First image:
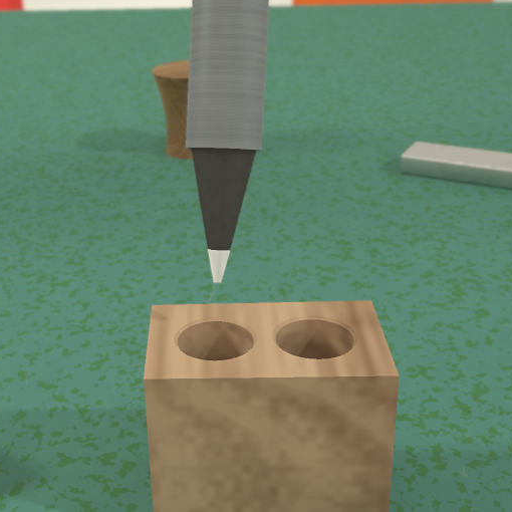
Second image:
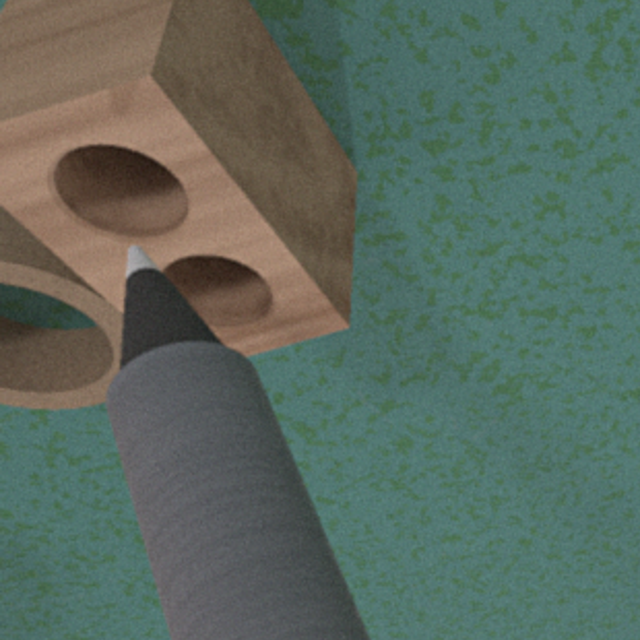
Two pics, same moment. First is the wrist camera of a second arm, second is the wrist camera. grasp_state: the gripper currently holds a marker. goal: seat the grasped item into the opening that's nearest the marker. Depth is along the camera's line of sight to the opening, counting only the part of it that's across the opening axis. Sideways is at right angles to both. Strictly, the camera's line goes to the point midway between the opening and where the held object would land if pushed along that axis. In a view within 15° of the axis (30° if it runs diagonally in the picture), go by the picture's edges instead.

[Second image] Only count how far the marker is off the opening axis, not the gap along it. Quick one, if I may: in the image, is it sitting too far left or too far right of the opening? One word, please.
right
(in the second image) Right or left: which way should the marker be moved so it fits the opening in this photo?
left
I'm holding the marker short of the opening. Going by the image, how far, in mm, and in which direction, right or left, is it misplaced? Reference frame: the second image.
3 mm, right
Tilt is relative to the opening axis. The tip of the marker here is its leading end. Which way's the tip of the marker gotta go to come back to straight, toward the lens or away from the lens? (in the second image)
Toward
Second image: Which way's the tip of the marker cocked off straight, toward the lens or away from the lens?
Away
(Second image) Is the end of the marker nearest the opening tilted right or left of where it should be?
left
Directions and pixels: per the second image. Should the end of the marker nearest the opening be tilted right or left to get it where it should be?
right
